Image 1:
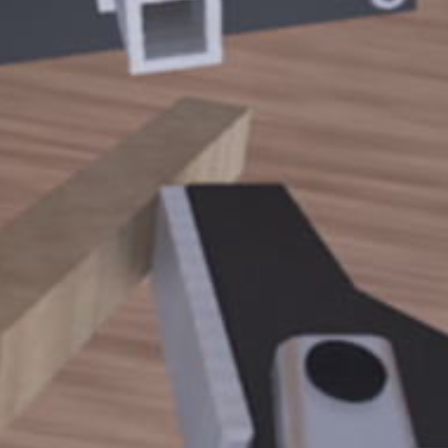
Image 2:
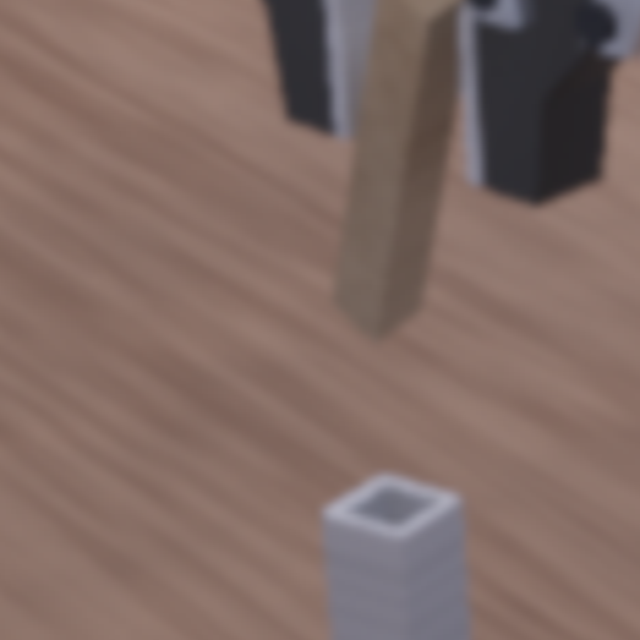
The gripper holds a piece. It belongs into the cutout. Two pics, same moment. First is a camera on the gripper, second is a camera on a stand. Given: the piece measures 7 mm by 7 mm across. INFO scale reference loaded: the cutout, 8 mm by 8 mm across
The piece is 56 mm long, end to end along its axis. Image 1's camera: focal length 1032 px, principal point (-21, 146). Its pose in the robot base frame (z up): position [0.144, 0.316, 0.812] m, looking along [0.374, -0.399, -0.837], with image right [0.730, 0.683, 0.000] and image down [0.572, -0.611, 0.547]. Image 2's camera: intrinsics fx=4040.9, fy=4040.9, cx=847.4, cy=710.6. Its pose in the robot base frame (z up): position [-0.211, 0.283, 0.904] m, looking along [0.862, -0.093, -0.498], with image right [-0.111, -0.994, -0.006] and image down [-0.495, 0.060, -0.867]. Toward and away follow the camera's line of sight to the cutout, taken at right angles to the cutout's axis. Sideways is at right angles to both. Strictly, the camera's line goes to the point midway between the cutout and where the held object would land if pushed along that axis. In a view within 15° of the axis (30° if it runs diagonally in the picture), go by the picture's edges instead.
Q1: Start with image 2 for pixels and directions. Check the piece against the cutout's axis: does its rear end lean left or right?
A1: right
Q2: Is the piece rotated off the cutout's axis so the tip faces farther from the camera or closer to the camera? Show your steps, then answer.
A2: If it were straight, the piece would be seen about 66° from end-on
It's seen about 35° from end-on
Its rear end leans 66 - 35 = 31° closer to the camera, so its tip points farther from the camera
So: farther
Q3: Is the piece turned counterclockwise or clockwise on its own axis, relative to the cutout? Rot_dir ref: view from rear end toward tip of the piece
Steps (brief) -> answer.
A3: Across its tip, its midline runs from (354, 286) to (398, 327)
Matched to the cutout, that would run from (351, 289) to (401, 325)
So it's rolled about 9° clockwise
So: clockwise
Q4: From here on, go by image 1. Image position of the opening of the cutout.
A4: (174, 28)
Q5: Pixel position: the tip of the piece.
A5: (213, 133)
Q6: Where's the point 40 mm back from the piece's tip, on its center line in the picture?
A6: (57, 270)
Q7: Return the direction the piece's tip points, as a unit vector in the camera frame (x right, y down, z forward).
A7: [0.47, -0.26, 0.84]
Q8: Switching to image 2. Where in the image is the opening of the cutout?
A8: (392, 505)
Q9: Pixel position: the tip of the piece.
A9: (376, 307)
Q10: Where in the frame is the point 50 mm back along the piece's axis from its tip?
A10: (423, 20)
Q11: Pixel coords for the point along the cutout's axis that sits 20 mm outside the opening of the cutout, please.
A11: (380, 345)
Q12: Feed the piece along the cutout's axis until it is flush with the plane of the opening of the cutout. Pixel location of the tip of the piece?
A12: (390, 505)
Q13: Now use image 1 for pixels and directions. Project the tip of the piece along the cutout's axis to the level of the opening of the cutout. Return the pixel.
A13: (175, 27)
